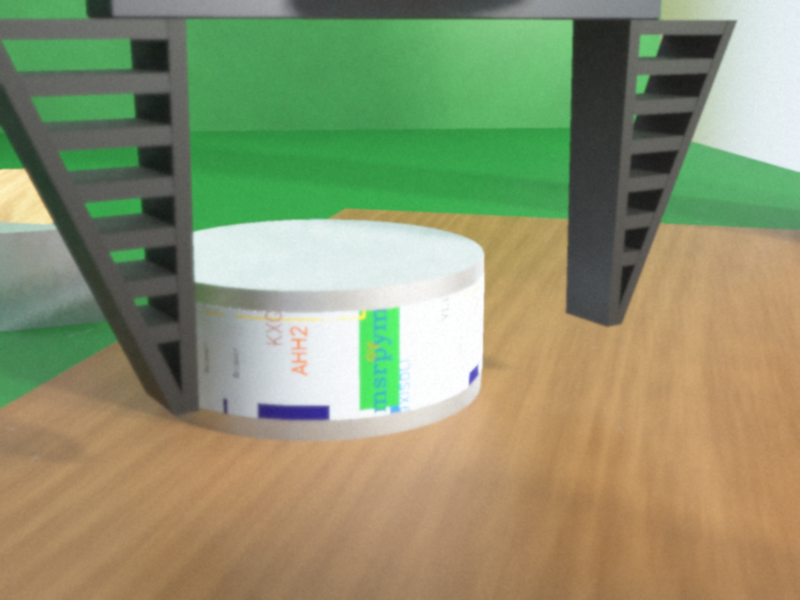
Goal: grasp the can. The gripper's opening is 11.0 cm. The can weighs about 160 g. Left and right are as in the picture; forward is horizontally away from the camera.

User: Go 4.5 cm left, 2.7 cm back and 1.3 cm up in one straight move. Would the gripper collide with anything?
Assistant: Yes
